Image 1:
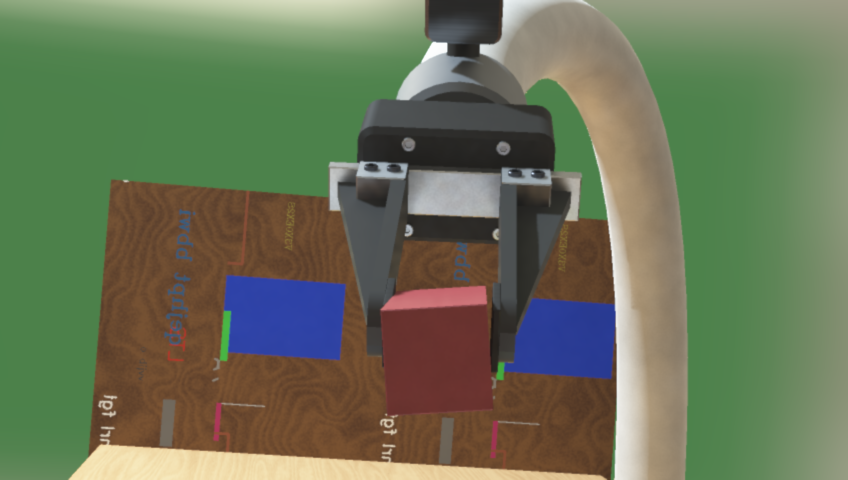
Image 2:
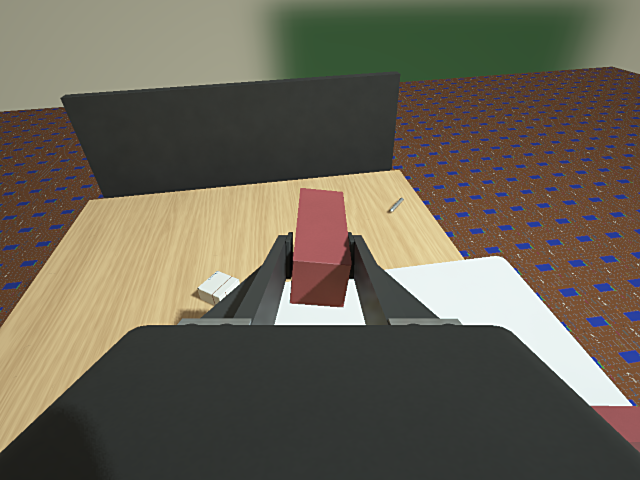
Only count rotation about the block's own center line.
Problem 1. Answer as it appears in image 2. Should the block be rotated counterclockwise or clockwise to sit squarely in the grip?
Counterclockwise
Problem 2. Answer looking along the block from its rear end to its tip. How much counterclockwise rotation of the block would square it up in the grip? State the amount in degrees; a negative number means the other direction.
6.0
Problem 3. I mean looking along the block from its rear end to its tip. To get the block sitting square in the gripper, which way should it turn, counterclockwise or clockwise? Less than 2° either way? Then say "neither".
Counterclockwise
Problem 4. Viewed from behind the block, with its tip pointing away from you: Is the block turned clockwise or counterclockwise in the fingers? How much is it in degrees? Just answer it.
Clockwise, 6.0°
